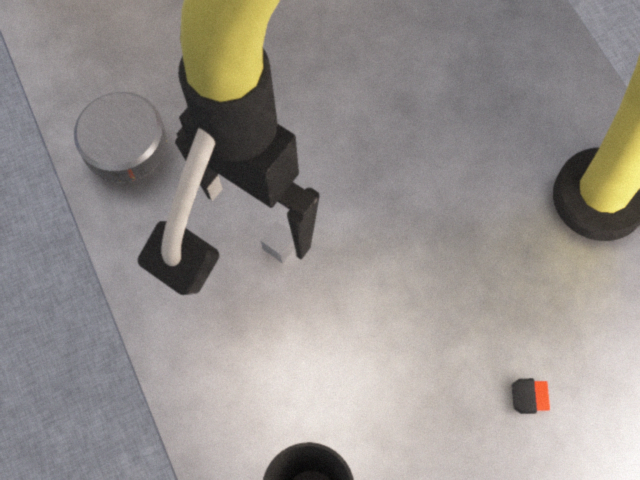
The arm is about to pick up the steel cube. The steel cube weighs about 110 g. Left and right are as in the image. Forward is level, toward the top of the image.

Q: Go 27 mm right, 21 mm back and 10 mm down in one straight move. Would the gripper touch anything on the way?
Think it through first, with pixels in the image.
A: Path of the gripper's tip: [258, 222] to [288, 248]
Height above the table: 47 mm to 36 mm
Nothing is in the way.
Answer: No
